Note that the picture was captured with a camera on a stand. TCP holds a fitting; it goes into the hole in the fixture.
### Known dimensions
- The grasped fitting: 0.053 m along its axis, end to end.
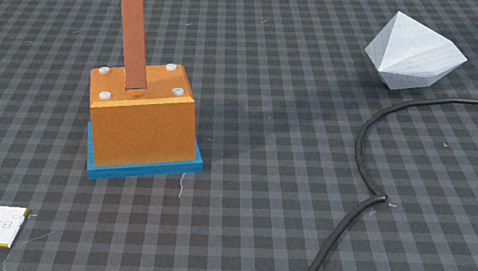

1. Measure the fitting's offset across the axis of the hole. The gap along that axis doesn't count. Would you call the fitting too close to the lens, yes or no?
Yes
